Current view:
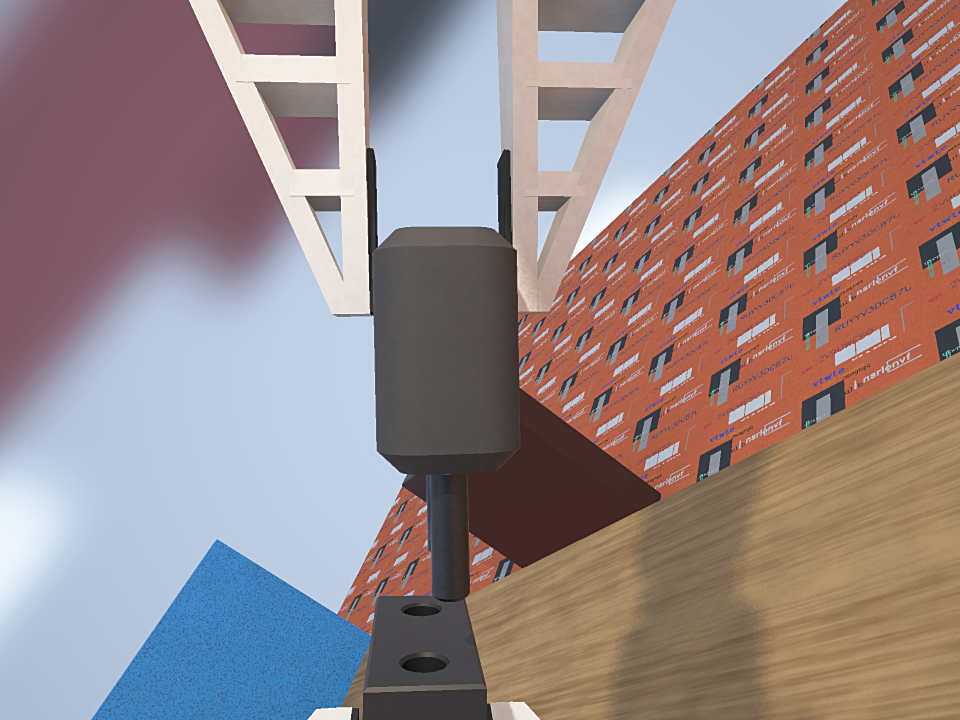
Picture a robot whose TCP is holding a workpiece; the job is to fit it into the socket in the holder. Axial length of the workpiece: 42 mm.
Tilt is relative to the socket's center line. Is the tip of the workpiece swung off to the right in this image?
Yes.
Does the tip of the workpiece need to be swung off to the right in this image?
No.
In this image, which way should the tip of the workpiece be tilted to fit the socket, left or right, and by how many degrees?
Left, 2 degrees
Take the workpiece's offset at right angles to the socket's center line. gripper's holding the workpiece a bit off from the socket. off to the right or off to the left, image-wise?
to the right
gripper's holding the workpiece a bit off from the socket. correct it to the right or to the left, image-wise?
to the left
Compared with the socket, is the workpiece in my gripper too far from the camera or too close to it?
It's too close to the camera.
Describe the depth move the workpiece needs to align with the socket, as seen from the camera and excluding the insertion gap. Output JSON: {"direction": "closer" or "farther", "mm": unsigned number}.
{"direction": "farther", "mm": 3}
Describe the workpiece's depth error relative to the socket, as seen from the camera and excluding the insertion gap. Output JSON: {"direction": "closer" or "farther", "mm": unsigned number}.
{"direction": "closer", "mm": 3}
